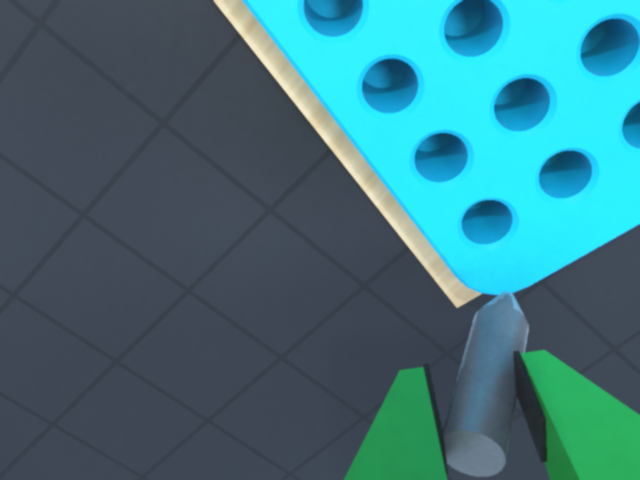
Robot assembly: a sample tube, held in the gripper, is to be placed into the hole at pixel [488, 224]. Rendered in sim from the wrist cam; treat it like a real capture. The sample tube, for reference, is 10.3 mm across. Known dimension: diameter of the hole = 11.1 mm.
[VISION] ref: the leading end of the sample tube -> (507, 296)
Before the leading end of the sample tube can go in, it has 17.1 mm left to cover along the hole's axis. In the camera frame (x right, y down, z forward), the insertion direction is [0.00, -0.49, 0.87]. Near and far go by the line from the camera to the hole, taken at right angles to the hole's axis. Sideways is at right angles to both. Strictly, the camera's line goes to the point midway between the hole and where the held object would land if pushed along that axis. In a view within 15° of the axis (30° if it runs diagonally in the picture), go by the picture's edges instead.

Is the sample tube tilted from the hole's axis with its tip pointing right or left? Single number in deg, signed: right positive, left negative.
20
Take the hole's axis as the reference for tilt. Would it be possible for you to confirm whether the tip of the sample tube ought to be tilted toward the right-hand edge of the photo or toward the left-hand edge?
It ought to be tilted toward the left-hand edge.
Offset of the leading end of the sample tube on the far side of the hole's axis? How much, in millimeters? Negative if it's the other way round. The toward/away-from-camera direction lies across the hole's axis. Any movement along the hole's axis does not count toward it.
7
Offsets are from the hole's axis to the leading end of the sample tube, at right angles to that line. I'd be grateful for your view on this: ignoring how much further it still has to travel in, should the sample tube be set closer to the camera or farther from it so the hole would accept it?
closer
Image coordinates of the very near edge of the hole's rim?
(479, 204)
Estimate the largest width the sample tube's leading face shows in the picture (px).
13 px
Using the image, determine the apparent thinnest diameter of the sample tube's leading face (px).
10 px
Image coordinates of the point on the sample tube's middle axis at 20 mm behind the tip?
(491, 363)
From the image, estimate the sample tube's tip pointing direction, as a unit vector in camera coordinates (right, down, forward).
[0.35, -0.54, 0.77]
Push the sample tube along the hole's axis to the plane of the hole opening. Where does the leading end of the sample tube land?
(488, 252)
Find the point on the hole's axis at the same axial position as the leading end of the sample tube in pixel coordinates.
(506, 266)
